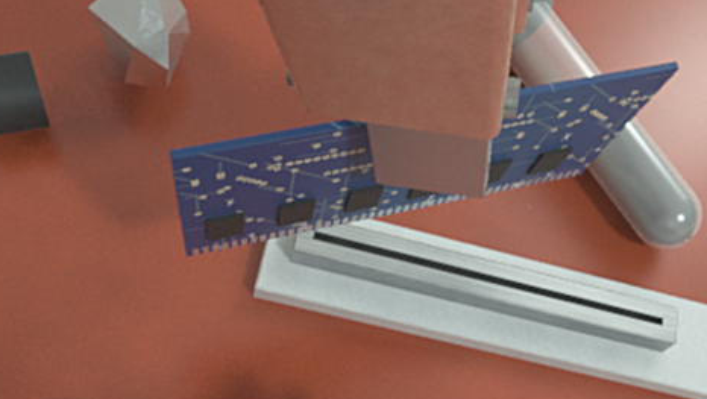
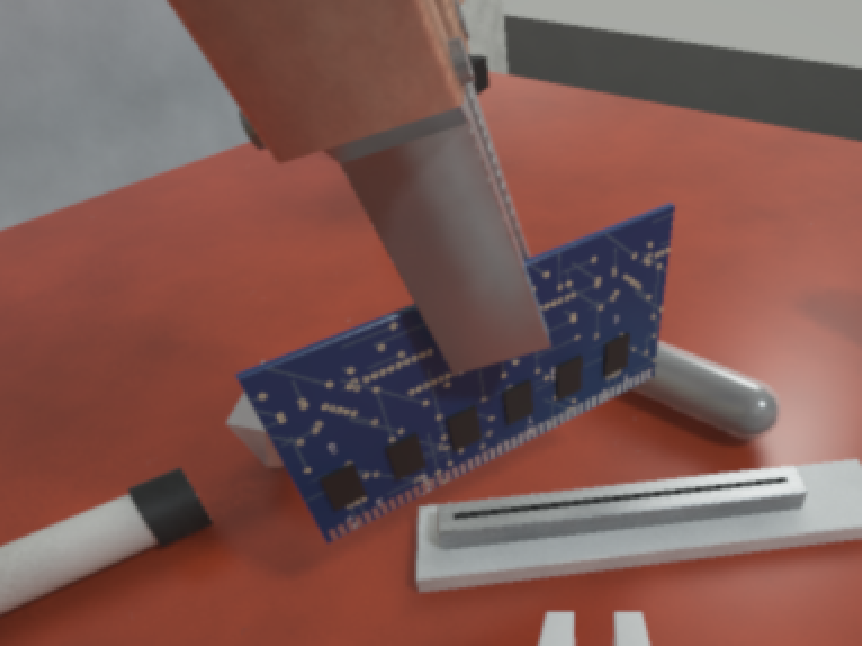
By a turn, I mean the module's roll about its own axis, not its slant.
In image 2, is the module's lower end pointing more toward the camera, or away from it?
away

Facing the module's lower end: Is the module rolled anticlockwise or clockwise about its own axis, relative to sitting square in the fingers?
clockwise

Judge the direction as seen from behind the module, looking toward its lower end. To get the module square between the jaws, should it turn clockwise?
yes

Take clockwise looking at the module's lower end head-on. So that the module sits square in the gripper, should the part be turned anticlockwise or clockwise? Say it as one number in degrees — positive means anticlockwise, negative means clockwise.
28
